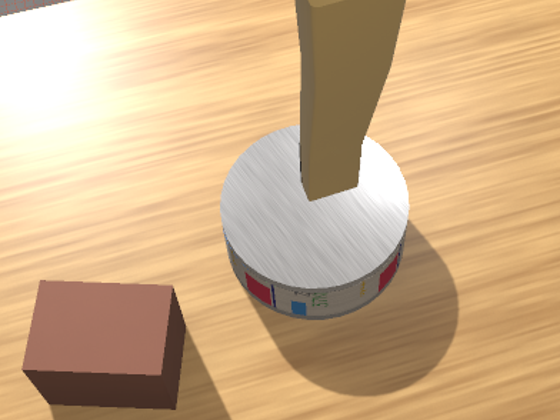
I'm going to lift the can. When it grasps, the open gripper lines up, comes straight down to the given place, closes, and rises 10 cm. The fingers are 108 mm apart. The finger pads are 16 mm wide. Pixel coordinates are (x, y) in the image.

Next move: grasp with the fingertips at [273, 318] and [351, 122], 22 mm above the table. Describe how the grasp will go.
It's held firmly, and lifts cleanly.
